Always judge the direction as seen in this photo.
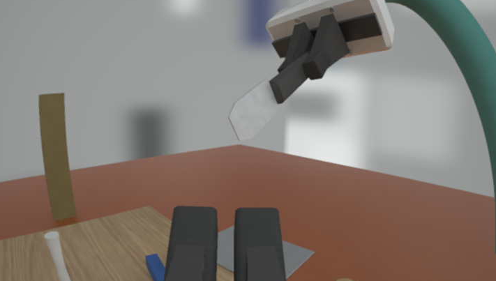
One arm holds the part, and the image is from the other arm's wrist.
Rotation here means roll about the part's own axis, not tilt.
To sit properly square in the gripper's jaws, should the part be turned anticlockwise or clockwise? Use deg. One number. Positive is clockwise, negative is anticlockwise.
-3
